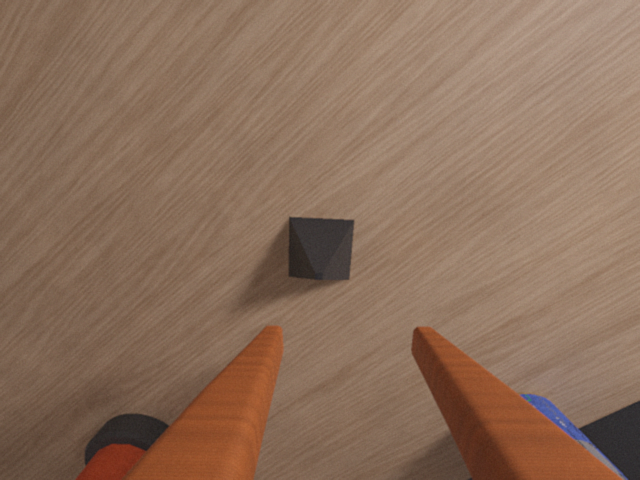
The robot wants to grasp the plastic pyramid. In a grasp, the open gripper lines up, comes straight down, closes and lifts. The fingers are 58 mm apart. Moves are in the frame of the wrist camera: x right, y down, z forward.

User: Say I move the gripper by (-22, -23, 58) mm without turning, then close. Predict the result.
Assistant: It's held firmly, and lifts cleanly.
